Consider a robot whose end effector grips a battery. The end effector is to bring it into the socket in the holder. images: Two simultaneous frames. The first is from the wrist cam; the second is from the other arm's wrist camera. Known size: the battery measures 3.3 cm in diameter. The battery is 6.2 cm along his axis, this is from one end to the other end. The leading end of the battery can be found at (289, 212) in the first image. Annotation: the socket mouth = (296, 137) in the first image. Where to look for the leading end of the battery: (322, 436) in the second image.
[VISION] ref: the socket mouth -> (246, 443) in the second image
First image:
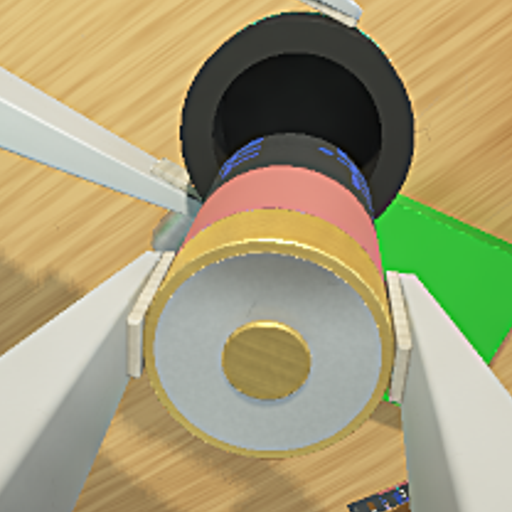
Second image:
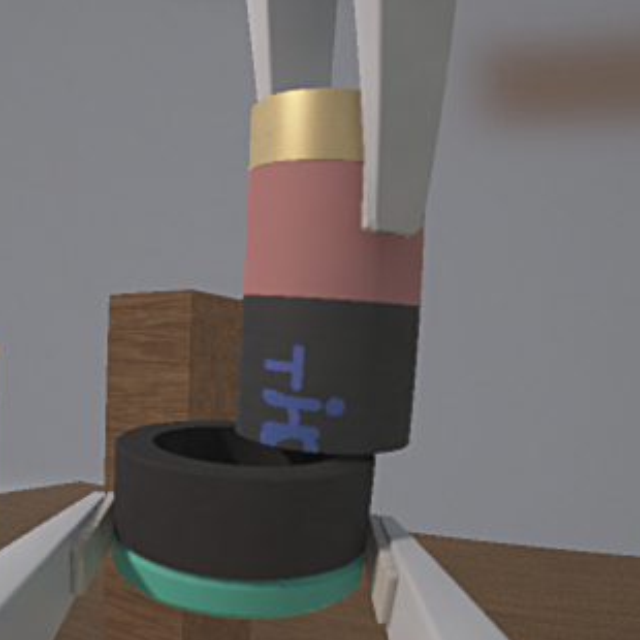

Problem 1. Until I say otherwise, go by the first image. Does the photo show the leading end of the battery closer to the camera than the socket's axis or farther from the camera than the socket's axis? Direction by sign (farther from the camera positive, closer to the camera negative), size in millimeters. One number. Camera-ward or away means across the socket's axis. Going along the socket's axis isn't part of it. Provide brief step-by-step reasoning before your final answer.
The first image: leading end at (289, 212), socket at (296, 137)
The second image: leading end at (322, 436), socket at (246, 443)
Let g be the gap along the axis, d the offset away from the first image's camera, and s the offset to the right in the first image
s ≈ 1.0 mm
In the first image it looks 15.2 mm out along the axis: 0.22 g + 0.97 d - 0.01 s = 15.2
In the second image it looks 2.3 mm out along the axis: 0.98 g + 0.06 d + 0.2 s = 2.3
Solving: g = 1.2 mm, d = 15.4 mm
Answer: 15.4
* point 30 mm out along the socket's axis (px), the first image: (289, 178)
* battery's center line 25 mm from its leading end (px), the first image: (282, 258)
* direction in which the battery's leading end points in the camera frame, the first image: [0.13, -0.19, 0.97]
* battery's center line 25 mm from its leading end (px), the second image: (331, 303)
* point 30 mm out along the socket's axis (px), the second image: (255, 276)
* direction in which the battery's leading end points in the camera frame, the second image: [-0.05, 0.99, 0.13]
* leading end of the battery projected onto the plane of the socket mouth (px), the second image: (322, 442)
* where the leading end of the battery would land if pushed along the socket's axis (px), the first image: (290, 210)
